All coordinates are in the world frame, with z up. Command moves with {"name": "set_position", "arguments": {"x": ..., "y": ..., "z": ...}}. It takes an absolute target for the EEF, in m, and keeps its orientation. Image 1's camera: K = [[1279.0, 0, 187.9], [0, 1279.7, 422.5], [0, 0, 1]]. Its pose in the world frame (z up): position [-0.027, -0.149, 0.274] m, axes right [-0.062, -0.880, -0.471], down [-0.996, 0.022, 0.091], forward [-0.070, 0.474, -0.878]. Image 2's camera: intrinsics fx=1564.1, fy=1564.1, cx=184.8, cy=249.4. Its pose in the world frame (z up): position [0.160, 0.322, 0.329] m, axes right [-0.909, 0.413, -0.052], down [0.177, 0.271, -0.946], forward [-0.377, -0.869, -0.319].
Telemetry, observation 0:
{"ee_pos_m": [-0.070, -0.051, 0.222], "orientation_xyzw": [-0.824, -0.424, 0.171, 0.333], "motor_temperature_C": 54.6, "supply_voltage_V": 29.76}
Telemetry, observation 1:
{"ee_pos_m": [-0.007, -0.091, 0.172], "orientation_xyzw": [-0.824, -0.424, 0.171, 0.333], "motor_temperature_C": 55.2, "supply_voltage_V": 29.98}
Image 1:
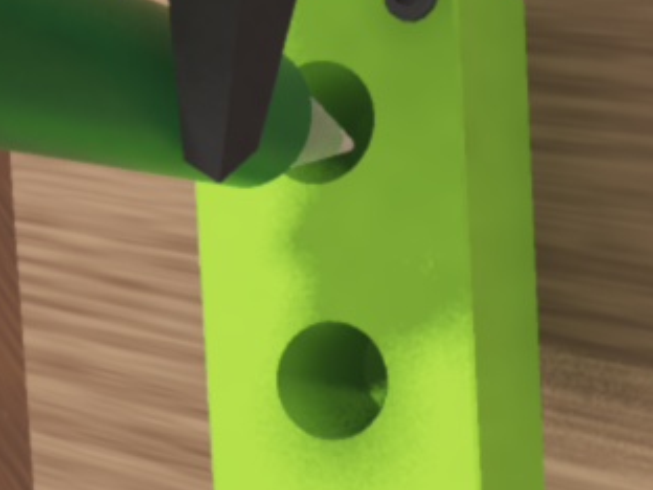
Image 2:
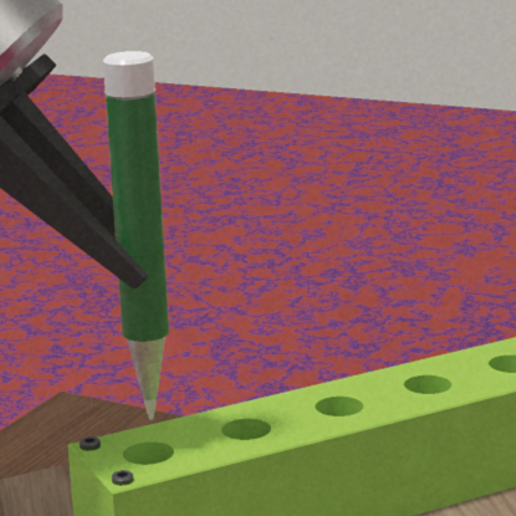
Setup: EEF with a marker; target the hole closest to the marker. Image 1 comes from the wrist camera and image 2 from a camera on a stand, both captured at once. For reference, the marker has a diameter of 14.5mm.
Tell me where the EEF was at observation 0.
[-0.070, -0.051, 0.222]

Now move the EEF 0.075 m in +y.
{"name": "set_position", "arguments": {"x": -0.007, "y": -0.016, "z": 0.172}}

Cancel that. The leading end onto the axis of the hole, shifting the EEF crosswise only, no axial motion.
{"name": "set_position", "arguments": {"x": -0.003, "y": -0.084, "z": 0.172}}
